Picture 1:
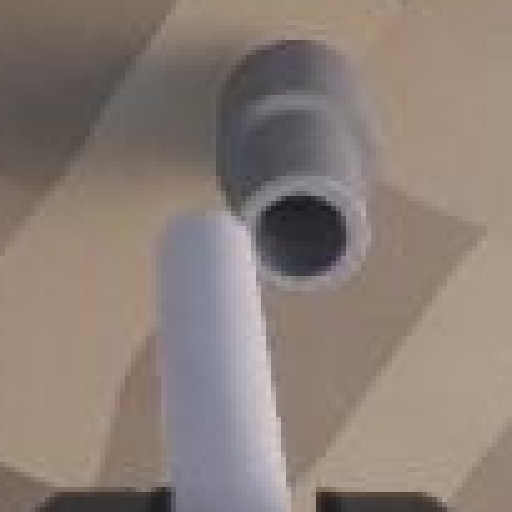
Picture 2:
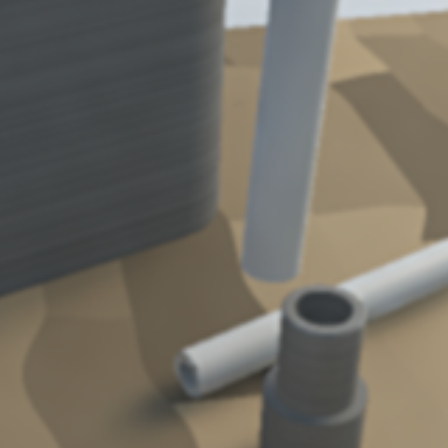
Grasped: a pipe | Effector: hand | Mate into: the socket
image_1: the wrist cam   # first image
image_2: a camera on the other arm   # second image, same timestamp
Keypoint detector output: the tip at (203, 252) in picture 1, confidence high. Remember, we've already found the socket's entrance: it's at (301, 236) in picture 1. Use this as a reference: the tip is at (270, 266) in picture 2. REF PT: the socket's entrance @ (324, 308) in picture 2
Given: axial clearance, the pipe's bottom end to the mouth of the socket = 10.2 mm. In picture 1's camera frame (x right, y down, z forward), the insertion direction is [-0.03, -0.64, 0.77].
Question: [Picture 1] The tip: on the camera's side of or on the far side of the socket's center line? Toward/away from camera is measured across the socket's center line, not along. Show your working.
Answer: Picture 1: tip at (203, 252), socket at (301, 236)
Picture 2: tip at (270, 266), socket at (324, 308)
Let g be the gap along the axis, d the offset away from picture 1's camera, and s the offset to the right in picture 1
s ≈ -9.1 mm
In picture 1 it looks 1.1 mm out along the axis: 0.44 g + 0.9 d + 0.05 s = 1.1
In picture 2 it looks 5.3 mm out along the axis: 0.8 g - 0.39 d + 0.46 s = 5.3
Solving: g = 10.3 mm, d = -3.3 mm
Final answer: camera's side
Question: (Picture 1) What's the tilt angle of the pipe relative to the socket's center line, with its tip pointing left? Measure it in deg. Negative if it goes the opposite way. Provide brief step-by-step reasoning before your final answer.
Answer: Tip at (203, 252)
30 mm back along its center line: (219, 426)
If it were straight, that would be at (192, 427)
The difference has a component of 27.3 px right
At about 13.12 px/mm, that's 27.3 / 13.12 = 2.1 mm
Its back end leans asin(2.1 / 30) = 4° that way, so its tip points left
Final answer: 4
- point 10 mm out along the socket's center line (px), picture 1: (303, 283)
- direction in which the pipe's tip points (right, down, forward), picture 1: [-0.10, -0.63, 0.77]
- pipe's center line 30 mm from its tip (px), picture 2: (294, 74)
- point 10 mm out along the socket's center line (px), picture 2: (330, 254)
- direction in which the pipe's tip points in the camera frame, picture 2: [-0.06, 0.83, 0.55]
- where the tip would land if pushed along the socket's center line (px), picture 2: (266, 321)
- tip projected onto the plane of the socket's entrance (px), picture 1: (206, 205)
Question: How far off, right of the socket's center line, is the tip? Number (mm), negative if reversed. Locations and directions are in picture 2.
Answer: -8.5
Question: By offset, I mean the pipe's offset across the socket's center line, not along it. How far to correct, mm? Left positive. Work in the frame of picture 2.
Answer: -8.5 mm
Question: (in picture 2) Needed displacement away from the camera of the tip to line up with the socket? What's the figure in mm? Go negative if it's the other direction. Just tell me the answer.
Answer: 4.5
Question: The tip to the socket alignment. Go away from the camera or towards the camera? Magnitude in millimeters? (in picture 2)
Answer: away, 4.5 mm
